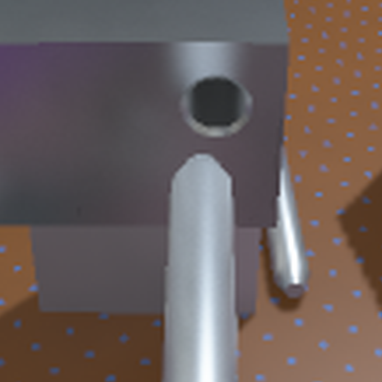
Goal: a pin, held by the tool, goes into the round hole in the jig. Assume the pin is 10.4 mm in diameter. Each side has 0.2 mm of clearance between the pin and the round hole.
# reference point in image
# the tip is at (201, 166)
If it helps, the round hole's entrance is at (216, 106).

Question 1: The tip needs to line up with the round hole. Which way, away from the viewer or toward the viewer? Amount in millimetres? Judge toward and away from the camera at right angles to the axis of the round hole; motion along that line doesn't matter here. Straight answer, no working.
toward, 5.5 mm
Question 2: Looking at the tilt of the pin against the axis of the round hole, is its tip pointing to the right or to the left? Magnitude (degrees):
0°
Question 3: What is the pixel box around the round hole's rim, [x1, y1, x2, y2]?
[187, 81, 246, 131]
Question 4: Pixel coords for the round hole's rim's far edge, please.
(216, 131)
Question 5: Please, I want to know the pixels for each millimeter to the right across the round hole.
5.5
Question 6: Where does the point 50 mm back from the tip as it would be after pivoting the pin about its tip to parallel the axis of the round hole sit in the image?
(199, 372)
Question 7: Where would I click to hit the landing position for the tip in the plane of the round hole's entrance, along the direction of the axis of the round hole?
(202, 132)
